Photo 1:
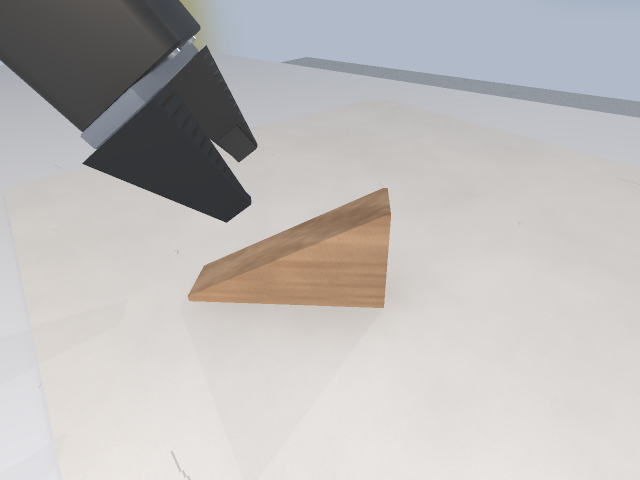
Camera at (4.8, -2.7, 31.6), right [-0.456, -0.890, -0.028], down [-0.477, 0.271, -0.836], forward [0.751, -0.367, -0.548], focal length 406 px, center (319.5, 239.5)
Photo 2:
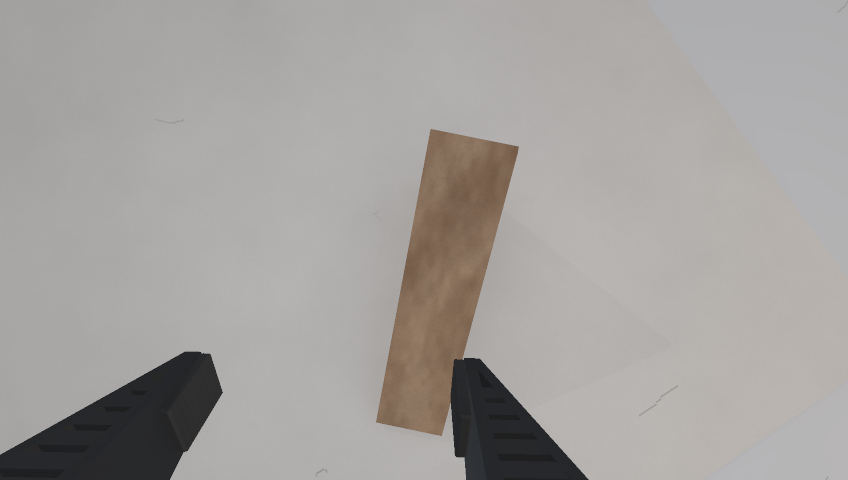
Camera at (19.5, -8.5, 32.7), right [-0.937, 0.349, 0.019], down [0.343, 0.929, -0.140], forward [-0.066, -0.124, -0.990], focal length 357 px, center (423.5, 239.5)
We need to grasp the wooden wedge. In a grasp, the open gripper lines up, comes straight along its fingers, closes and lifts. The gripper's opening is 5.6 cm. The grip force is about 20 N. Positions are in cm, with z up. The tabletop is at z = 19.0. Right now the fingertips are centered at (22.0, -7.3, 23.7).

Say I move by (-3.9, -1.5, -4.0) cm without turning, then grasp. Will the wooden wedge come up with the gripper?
Yes.

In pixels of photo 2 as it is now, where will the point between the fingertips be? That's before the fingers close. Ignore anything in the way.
(448, 271)
